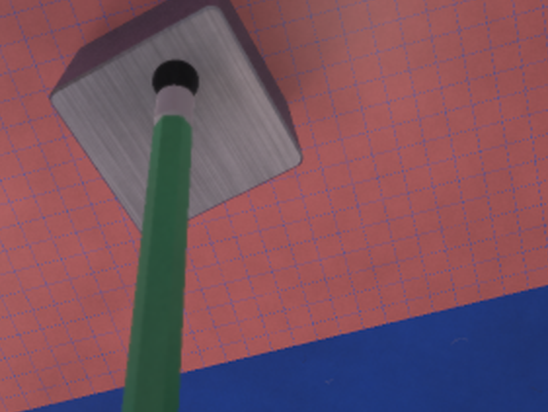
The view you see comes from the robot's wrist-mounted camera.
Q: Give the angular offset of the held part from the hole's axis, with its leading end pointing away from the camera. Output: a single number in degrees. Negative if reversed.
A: -22
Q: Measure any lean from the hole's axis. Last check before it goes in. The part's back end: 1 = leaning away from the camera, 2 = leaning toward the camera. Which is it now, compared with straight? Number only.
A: 1
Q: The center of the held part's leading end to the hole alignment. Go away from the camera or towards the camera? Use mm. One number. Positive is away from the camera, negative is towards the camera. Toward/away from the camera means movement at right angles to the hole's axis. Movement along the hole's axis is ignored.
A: -2.2
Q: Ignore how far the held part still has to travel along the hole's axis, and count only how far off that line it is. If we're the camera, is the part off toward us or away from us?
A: away from us
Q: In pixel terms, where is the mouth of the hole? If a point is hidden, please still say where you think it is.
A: (175, 81)
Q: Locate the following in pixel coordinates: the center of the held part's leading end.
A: (175, 96)
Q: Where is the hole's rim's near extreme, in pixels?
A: (178, 59)
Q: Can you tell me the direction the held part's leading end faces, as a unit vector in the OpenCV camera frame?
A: [0.00, -0.65, 0.76]
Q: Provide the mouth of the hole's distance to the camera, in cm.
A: 15.5 cm
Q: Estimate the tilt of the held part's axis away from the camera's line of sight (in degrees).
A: 44 degrees
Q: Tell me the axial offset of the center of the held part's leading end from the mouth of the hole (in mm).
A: 3.7 mm
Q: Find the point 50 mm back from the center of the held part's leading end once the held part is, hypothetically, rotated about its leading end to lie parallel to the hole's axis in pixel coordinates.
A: (159, 210)
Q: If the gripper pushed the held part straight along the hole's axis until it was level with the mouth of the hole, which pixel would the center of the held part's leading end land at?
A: (176, 90)
